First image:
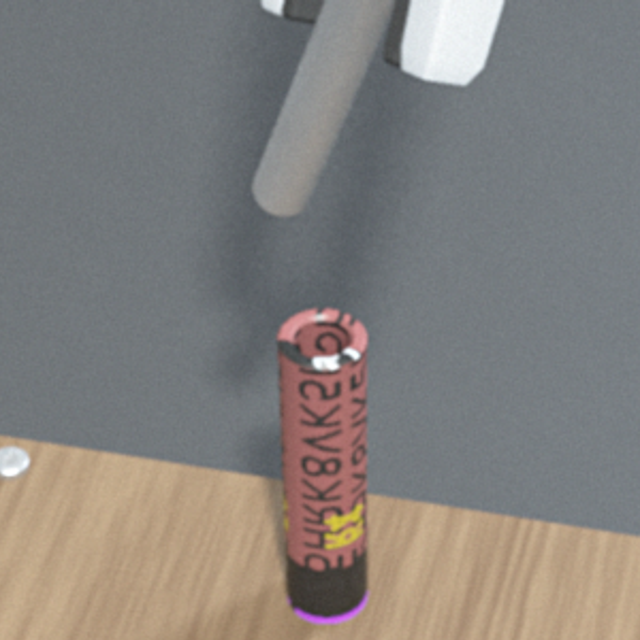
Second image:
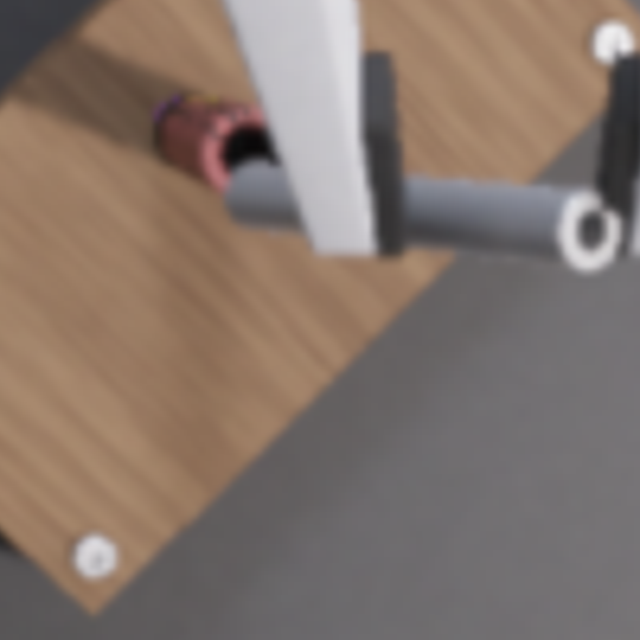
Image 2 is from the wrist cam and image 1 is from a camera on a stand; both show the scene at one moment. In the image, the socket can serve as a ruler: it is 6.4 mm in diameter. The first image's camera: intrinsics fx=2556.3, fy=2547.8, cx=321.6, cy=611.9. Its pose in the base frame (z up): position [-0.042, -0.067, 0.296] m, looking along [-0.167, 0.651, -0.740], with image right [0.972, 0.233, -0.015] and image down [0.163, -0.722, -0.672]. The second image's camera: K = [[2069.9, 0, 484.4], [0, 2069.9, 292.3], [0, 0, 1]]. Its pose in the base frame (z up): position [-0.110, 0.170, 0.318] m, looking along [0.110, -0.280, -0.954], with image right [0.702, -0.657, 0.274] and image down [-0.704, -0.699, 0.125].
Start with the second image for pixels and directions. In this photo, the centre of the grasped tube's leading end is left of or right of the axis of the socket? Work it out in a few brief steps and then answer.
Tip at (251, 196), socket at (250, 154)
Gap along the axis ≈ 19.3 mm
Pushed straight in, it lands at (220, 181)
Its miss has a component of 30.7 px left
Scale that way ≈ 9.81 px/mm
Offset = 30.7 / 9.81 = 3.1 mm
Answer: left
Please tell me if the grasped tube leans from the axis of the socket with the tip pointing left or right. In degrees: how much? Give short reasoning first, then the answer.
Tip at (251, 196)
30 mm back along its center line: (462, 217)
If it were straight, that would be at (315, 227)
The difference has a component of 154.8 px right
At about 12.18 px/mm, that's 154.8 / 12.18 = 12.7 mm
Its tail end leans asin(12.7 / 30) = 25° that way, so its tip points left
Answer: 25° left
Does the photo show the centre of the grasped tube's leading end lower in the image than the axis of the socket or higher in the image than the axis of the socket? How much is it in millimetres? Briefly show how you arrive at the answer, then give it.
Tip at (251, 196), socket at (250, 154)
Gap along the axis ≈ 19.3 mm
Pushed straight in, it lands at (220, 181)
Its miss has a component of 26.1 px down in the image
Scale that way ≈ 9.86 px/mm
Offset = 26.1 / 9.86 = 2.6 mm
Answer: 2.6 mm lower
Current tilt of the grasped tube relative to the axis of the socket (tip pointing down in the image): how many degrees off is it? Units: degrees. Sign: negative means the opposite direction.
0
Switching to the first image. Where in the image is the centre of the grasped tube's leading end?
(281, 190)
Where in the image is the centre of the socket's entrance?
(321, 336)
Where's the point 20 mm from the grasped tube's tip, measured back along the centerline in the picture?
(324, 87)
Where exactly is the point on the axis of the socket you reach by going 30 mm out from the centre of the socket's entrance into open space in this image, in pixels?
(317, 113)
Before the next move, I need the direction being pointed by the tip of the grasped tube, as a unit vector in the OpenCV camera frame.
[-0.22, 0.35, 0.91]
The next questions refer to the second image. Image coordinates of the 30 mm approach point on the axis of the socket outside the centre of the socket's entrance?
(307, 175)
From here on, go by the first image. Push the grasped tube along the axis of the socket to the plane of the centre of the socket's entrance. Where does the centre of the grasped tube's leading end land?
(286, 329)
